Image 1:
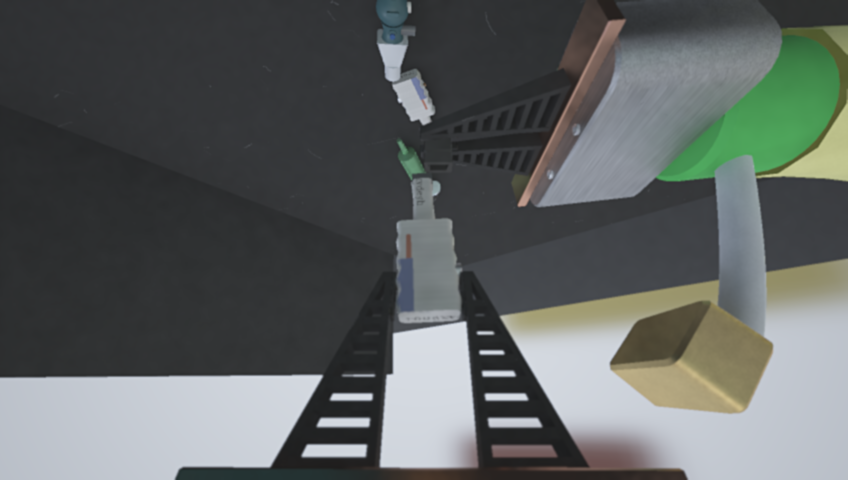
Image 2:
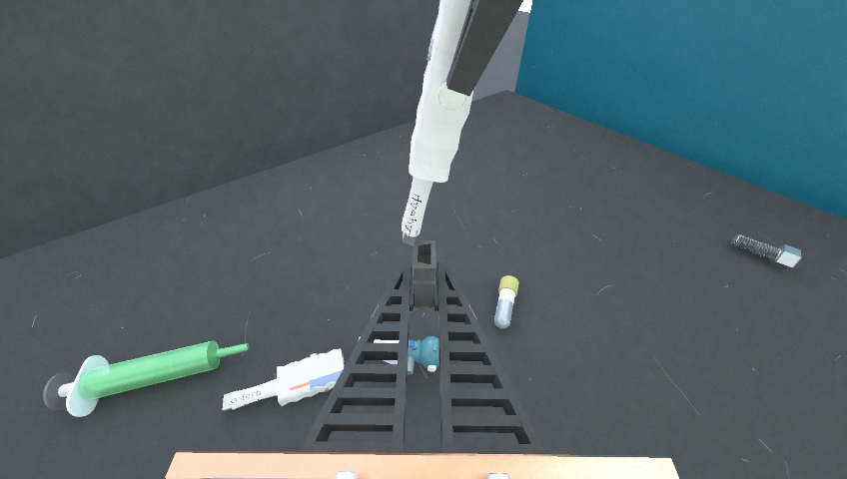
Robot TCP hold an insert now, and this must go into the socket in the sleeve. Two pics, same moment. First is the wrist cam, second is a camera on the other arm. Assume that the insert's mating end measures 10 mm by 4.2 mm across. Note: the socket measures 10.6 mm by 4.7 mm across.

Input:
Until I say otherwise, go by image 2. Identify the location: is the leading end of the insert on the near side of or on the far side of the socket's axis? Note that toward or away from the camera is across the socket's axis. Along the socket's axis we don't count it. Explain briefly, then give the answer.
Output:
Image 2: tip at [408, 236], socket at [424, 253]
Image 1: tip at [421, 176], socket at [438, 167]
Let g be the gap along the axis, d the offset away from image 2's camera, and s the offset to the right in image 2
s ≈ -5.6 mm
In image 2 it looks 6.4 mm out along the axis: 0.7 g + 0.71 d + 0.03 s = 6.4
In image 1 it looks -8.5 mm across the axis (right is positive): -1.0 d + 0.01 s = -8.5
Solving: g = 0.8 mm, d = 8.4 mm
So: Far side
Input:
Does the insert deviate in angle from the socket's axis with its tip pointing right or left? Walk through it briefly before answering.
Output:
Tip at [408, 236]
50 mm back along its center line: [442, 103]
If it were straight, that would be at [403, 95]
The difference has a component of 38.6 px right
At about 3.8 px/mm, that's 38.6 / 3.8 = 10.2 mm
Its rear end leans asin(10.2 / 50) = 12° that way, so its tip points left
So: Left
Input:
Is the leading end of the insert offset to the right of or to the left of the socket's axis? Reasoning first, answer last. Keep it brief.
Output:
Tip at [408, 236], socket at [424, 253]
Gap along the axis ≈ 0.8 mm
Pushed straight in, it lands at [408, 237]
Its miss has a component of 15.5 px left
Scale that way ≈ 2.76 px/mm
Offset = 15.5 / 2.76 = 5.6 mm
So: Left
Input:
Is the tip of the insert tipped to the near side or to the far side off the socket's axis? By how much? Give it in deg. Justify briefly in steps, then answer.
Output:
If it were straight, the insert would be seen about 48° from end-on
It's seen about 46° from end-on
Its rear end leans 48 - 46 = 2° to the near side, so its tip points to the far side
So: 2 degrees to the far side
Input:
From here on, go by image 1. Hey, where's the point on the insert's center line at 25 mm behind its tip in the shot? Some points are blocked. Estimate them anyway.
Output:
[423, 212]
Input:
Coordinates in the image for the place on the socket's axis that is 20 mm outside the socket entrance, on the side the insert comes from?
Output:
[439, 201]
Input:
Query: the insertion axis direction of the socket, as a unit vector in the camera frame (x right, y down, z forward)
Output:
[0.00, -0.91, 0.42]
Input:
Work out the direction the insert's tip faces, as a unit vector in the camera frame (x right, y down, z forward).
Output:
[-0.04, -0.80, 0.59]
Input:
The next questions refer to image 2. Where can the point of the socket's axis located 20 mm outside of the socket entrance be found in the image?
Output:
[424, 208]
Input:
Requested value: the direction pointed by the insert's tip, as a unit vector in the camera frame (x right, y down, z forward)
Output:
[-0.21, 0.69, 0.70]
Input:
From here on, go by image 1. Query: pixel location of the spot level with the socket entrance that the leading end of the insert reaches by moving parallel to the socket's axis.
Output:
[421, 174]
